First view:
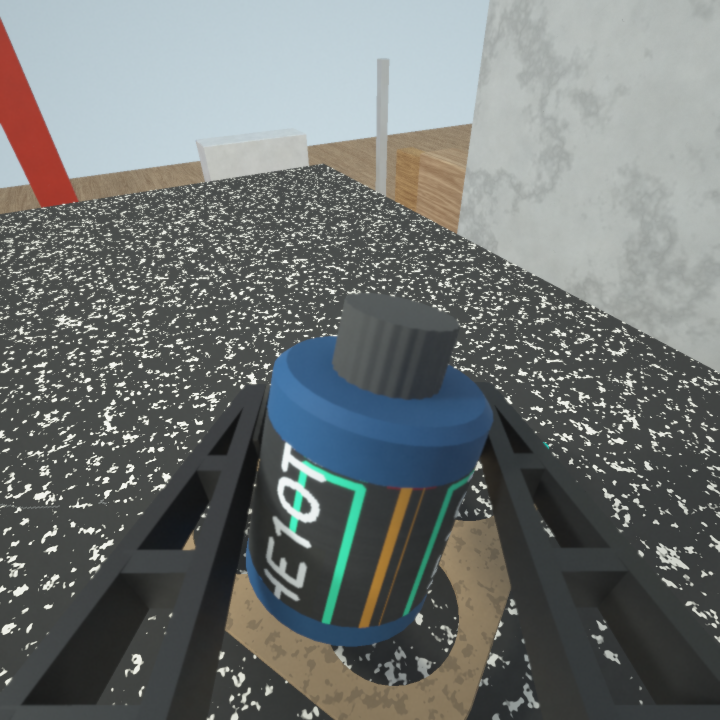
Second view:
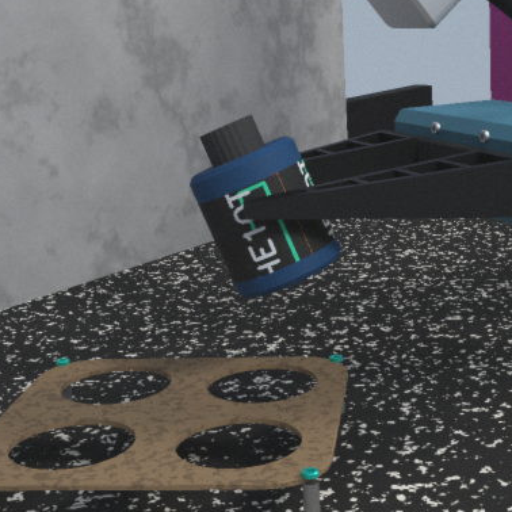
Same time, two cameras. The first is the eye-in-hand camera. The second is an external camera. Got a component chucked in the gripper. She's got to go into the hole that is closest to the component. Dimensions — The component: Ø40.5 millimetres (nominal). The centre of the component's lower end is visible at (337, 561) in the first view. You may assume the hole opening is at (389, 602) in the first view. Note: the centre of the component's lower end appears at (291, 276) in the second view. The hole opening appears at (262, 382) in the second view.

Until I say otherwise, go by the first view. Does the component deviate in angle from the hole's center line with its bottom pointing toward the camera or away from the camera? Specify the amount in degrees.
Toward, 17°

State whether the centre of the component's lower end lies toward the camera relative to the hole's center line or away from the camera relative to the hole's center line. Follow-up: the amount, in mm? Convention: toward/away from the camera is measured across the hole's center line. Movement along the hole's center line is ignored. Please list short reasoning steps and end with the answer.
The first view: bottom at (337, 561), hole at (389, 602)
The second view: bottom at (291, 276), hole at (262, 382)
Let g be the gap along the axis, d the offset away from the first view's camera, and s the offset to the right in the first view
s ≈ -13.5 mm
In the first view it looks 6.4 mm out along the axis: 0.37 g + 0.92 d + 0.12 s = 6.4
In the second view it looks 37.1 mm out along the axis: 0.94 g - 0.13 d + 0.31 s = 37.1
Solving: g = 42.7 mm, d = -8.5 mm
=> Toward, 8.5 mm

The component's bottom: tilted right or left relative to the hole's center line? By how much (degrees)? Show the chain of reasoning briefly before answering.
Bottom at (337, 561)
50 mm back along its center line: (390, 358)
If it were straight, that would be at (322, 401)
The difference has a component of 65.4 px right
At about 6.08 px/mm, that's 65.4 / 6.08 = 10.8 mm
Its top leans asin(10.8 / 50) = 12° that way, so its bottom points left
=> Left, 12°
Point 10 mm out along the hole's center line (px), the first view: (391, 587)
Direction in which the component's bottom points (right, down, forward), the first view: [-0.21, 0.91, 0.37]
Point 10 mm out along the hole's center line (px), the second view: (260, 357)
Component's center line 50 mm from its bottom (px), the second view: (235, 149)
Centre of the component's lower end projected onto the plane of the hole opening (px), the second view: (297, 389)
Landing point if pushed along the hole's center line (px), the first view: (344, 632)

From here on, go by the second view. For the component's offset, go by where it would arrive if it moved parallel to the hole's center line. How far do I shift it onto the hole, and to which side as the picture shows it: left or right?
12.9 mm to the left

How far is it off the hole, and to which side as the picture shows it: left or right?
12.9 mm to the right
